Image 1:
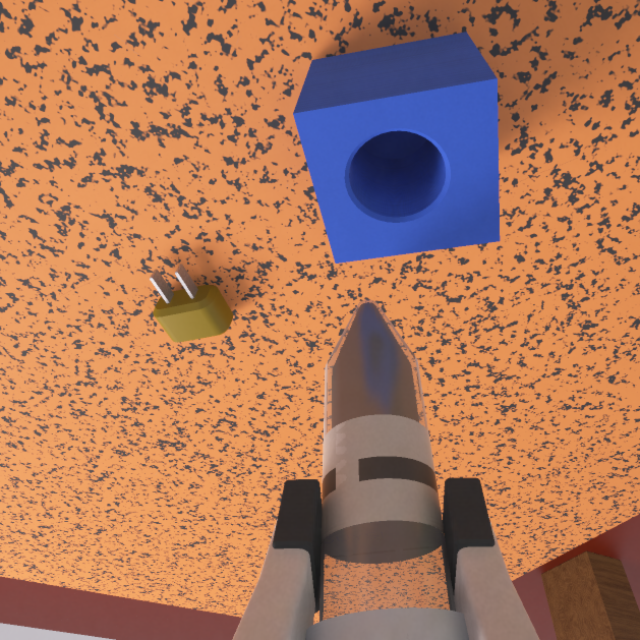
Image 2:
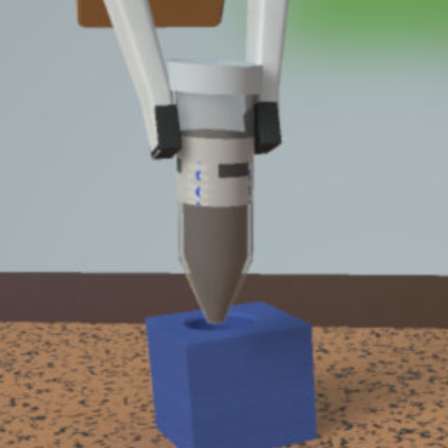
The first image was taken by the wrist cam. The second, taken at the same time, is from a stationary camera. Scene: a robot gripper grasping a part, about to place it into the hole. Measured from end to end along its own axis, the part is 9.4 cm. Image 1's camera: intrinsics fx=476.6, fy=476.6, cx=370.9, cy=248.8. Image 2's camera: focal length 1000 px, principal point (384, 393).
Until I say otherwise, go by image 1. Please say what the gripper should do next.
Tilt the part's back end 3.1 degrees left and 4.5 degrees to the near side, pivoting on its tip. Shift the part 10.3 mm right and 41.7 mm to the near side. Then slide it straight in.
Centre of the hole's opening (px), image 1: (397, 178)
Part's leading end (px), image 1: (367, 306)
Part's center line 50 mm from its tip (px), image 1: (377, 455)
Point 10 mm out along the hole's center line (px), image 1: (399, 196)
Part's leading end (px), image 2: (216, 321)
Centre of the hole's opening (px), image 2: (220, 321)
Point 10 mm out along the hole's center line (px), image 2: (218, 298)
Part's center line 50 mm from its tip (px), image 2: (215, 190)
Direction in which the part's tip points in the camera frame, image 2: [-0.06, 0.93, 0.36]
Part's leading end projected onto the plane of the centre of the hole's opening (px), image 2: (218, 347)
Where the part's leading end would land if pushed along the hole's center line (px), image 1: (368, 285)
